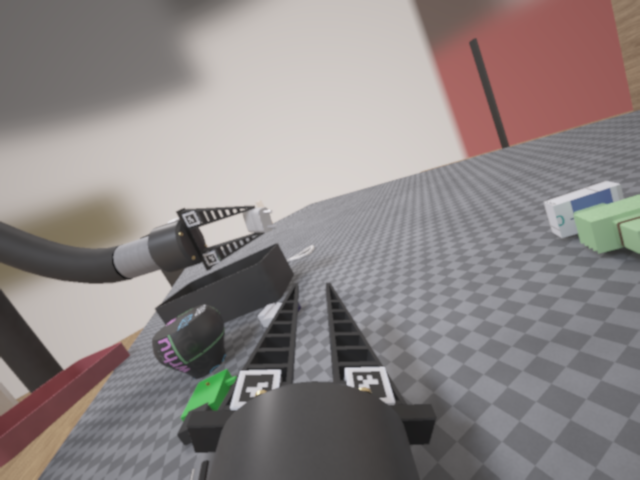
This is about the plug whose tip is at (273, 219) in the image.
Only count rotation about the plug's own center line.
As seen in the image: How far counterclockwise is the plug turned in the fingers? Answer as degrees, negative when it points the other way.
-6
